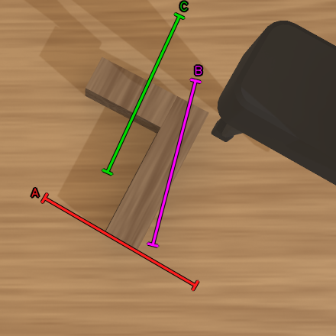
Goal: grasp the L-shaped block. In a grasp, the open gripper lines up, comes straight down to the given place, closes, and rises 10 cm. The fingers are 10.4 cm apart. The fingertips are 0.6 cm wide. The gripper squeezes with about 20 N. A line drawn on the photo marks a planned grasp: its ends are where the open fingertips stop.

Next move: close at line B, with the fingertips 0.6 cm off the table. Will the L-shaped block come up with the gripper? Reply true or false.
false
